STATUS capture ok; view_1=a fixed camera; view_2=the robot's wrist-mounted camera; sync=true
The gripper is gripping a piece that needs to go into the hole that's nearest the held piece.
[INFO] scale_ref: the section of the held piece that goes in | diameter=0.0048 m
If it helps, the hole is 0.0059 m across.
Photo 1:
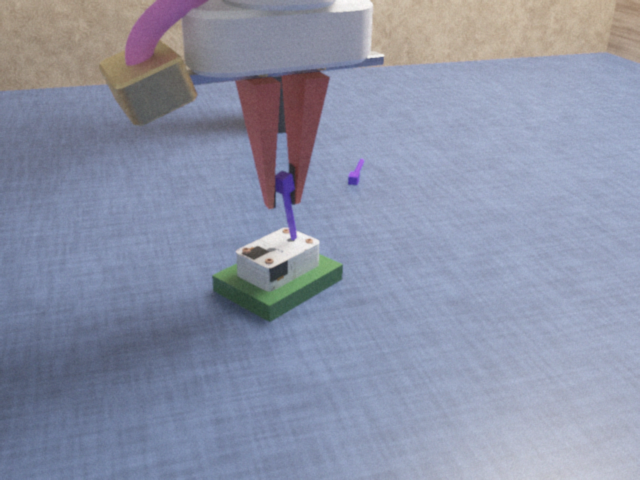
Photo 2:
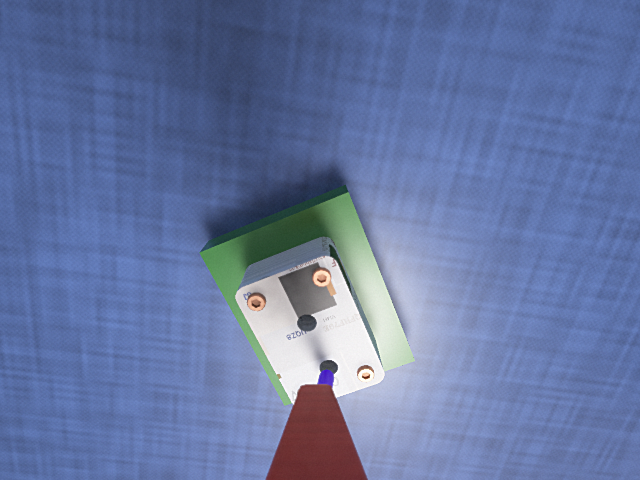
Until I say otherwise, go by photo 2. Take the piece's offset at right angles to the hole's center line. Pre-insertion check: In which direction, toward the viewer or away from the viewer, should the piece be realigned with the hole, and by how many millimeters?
Toward the viewer, 2 mm
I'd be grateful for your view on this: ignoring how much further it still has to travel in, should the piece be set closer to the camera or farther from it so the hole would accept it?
closer
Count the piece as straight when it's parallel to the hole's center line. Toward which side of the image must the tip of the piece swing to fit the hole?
Left
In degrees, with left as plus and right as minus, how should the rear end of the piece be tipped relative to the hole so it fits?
-7°
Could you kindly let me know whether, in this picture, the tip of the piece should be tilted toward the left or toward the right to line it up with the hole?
The tip should be tilted toward the left.
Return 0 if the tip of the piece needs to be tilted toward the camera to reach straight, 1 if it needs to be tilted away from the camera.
0
